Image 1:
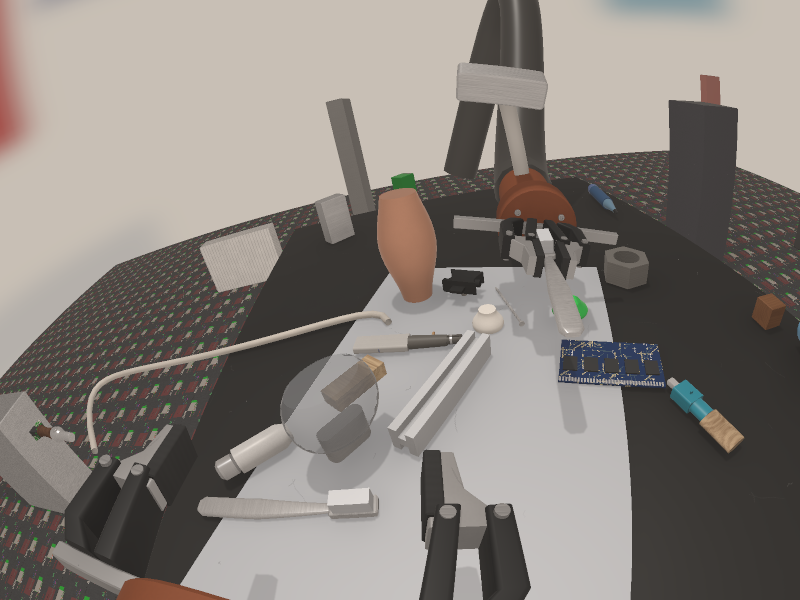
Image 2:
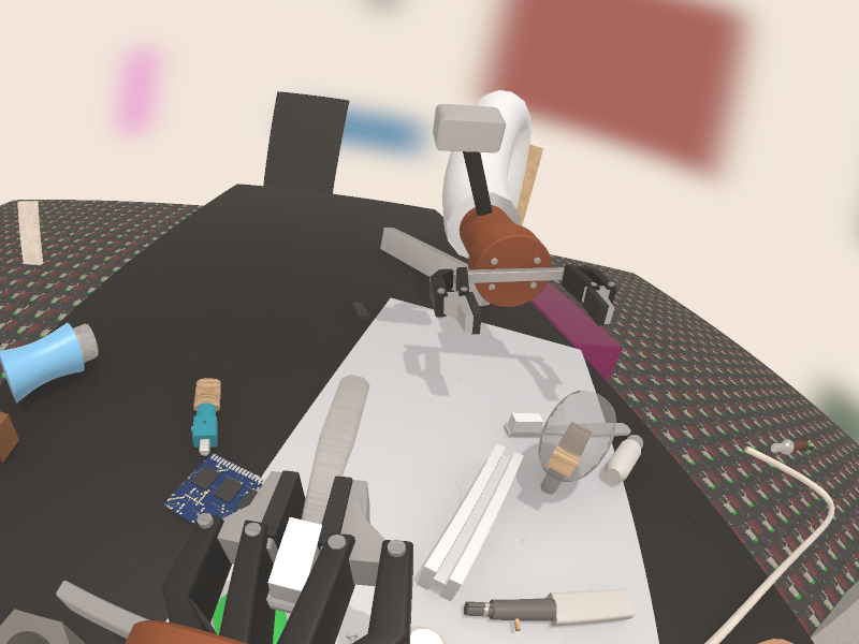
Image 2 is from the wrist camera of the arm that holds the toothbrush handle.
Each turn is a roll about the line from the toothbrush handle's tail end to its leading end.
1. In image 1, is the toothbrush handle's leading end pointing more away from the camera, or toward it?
toward
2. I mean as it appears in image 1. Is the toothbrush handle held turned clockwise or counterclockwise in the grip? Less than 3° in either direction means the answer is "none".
counterclockwise
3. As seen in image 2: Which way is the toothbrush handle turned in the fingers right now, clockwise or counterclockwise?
clockwise
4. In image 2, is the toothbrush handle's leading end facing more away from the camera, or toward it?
away
